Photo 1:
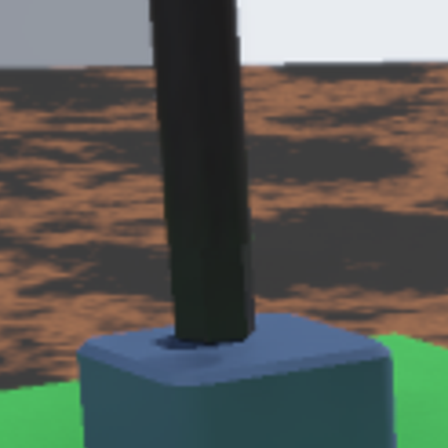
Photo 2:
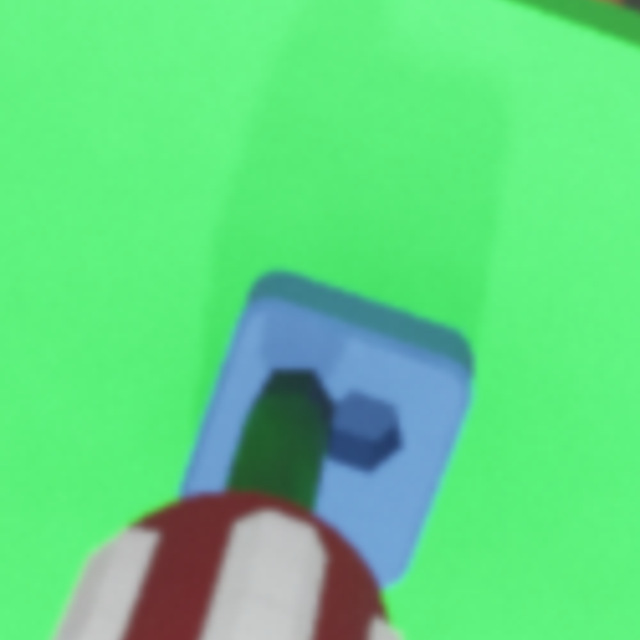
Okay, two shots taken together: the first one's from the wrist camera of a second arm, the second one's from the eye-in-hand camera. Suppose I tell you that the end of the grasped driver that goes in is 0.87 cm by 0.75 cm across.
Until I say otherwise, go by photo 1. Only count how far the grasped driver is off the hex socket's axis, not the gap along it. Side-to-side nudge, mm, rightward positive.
-2.4 mm

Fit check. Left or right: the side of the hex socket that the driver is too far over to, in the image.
Right

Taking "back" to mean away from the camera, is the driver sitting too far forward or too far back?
too far forward

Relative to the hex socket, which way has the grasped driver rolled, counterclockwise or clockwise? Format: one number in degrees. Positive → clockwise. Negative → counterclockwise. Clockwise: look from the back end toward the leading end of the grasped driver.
-20

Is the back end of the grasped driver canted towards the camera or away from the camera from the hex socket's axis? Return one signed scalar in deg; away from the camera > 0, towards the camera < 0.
0
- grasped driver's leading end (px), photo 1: [216, 338]
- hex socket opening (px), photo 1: [193, 341]
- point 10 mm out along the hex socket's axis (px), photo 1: [186, 246]
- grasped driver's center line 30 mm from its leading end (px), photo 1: [195, 40]
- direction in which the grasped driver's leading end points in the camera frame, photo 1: [0.00, 0.94, 0.35]
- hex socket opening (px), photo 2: [361, 432]
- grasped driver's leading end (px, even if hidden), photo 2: [294, 402]
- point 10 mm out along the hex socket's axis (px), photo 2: [355, 465]
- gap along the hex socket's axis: 1.6 mm
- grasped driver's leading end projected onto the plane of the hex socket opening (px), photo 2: [295, 397]
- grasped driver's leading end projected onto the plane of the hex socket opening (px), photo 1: [217, 354]
